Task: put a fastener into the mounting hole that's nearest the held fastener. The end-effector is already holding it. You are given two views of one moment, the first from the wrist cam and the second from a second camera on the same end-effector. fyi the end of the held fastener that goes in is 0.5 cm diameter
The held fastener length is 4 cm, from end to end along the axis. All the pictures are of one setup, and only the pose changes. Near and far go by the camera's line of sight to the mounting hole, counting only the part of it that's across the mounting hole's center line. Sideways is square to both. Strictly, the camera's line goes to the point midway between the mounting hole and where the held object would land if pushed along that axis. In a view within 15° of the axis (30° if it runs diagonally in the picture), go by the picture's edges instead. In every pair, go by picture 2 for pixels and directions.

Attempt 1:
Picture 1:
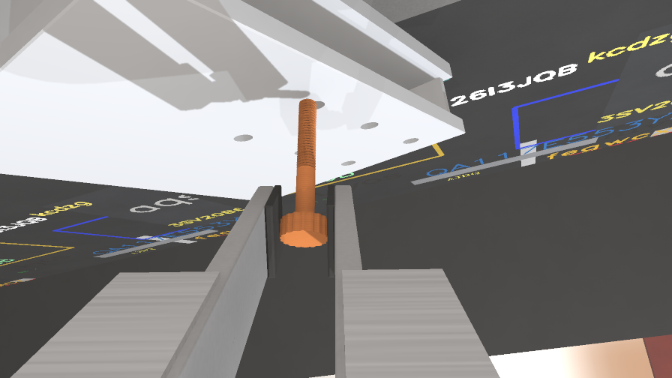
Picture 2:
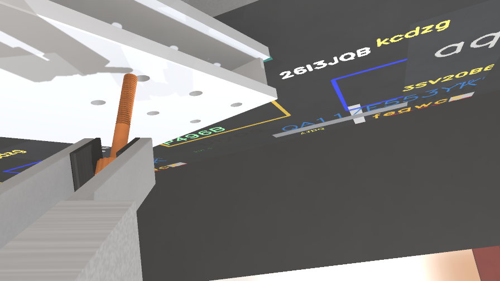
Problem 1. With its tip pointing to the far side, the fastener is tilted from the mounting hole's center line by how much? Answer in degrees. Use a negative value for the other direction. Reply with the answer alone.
10.0

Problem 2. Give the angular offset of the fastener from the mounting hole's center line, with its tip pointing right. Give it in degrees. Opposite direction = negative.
11.5

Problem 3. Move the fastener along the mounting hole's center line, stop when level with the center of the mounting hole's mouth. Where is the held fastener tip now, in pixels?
[130, 70]

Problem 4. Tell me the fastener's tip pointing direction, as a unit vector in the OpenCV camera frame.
[0.00, -0.90, 0.43]

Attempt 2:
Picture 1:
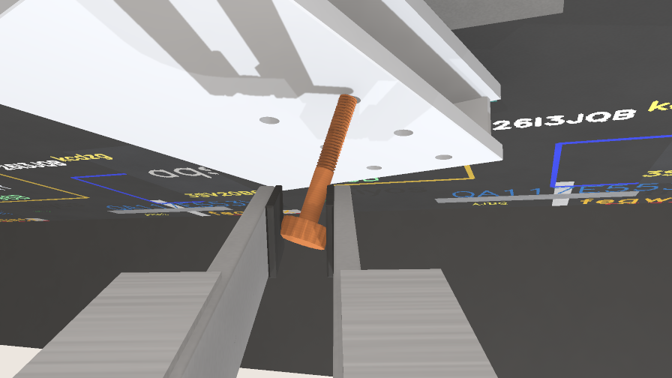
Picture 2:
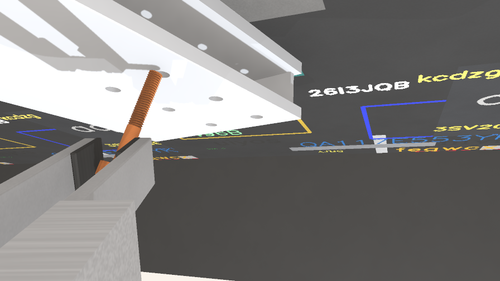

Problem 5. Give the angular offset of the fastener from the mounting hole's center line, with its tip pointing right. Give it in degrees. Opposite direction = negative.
14.6

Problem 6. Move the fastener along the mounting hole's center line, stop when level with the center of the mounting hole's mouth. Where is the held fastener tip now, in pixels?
[156, 67]

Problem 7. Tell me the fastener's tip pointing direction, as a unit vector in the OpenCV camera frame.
[0.30, -0.93, 0.23]

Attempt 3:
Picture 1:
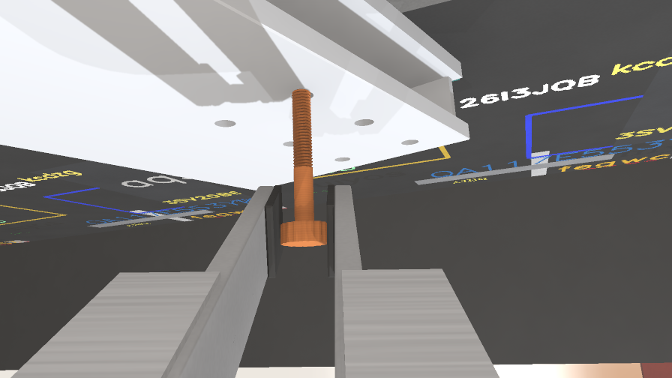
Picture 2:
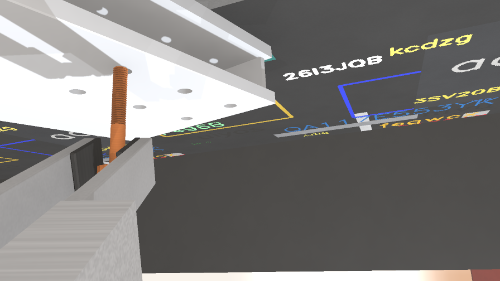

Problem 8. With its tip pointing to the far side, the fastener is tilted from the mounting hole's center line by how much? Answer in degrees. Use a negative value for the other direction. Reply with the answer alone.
0.4

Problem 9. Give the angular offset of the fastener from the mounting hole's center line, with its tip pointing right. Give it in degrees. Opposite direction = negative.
1.5

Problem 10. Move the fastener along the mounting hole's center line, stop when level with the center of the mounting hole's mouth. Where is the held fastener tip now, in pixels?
[120, 68]

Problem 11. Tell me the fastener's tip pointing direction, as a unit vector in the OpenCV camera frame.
[-0.04, -0.97, 0.22]

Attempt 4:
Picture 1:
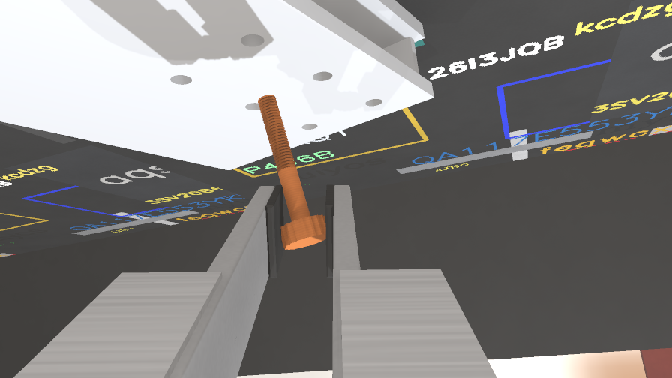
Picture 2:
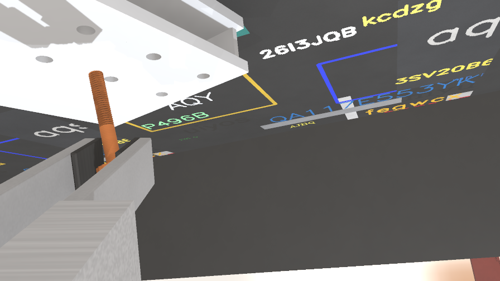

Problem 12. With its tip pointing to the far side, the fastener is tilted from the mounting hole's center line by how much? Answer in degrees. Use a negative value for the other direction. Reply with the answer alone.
5.6

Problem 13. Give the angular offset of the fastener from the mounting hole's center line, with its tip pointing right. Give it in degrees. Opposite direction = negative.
-9.5

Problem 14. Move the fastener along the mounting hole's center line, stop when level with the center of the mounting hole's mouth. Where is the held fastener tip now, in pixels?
[95, 33]

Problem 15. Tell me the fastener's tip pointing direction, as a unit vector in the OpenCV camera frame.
[-0.29, -0.92, 0.25]

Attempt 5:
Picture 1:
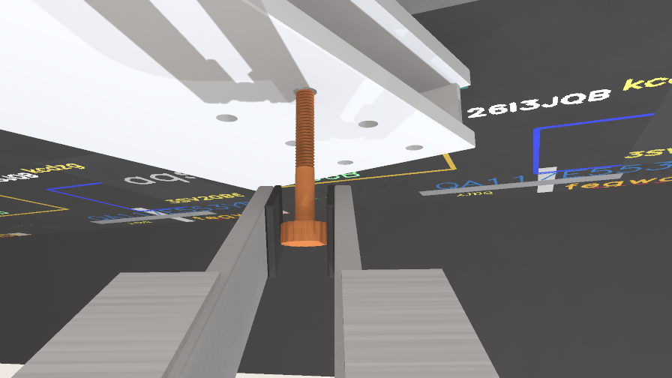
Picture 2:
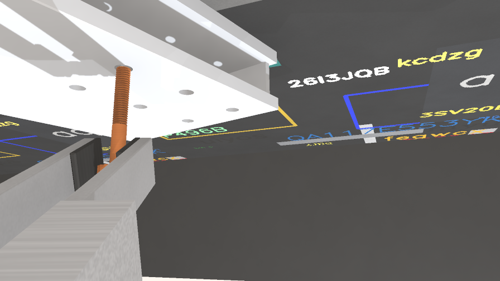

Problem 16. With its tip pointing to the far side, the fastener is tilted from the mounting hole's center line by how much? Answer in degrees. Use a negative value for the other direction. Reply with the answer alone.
0.0

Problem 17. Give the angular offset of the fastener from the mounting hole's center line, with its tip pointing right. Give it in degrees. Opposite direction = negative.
0.0

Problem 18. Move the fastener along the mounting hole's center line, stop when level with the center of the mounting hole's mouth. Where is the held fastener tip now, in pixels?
[123, 68]

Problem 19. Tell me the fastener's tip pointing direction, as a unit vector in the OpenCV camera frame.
[-0.01, -0.97, 0.23]
